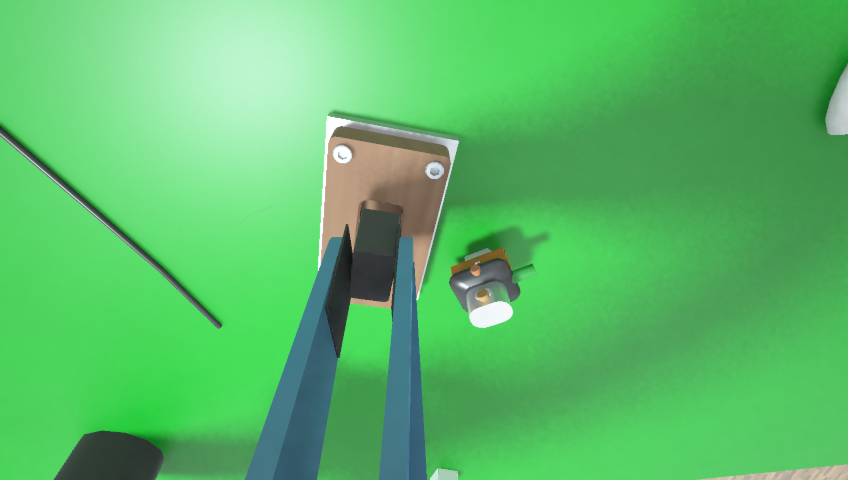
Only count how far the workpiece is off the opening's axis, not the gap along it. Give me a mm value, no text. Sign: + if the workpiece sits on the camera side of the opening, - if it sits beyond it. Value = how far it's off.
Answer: 6
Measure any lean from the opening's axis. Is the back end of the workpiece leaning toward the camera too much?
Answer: No
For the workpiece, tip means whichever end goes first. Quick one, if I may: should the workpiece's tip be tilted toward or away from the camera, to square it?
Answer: Away
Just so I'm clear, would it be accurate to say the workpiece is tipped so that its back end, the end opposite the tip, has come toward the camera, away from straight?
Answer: No
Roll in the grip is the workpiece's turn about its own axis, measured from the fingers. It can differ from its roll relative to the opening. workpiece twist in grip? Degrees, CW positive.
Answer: +11°
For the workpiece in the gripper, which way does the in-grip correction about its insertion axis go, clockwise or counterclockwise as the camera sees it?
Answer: counterclockwise
